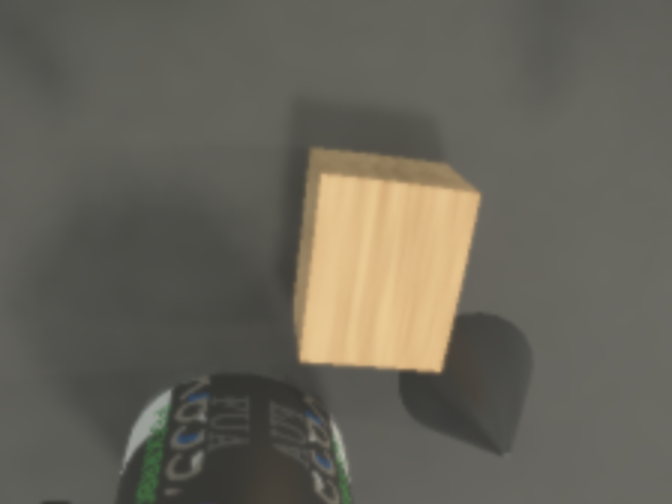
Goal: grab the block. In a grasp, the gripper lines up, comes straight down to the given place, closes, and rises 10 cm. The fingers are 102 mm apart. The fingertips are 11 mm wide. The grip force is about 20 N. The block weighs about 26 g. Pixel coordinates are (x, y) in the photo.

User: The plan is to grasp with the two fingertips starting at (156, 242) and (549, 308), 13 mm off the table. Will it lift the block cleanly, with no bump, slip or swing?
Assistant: Yes
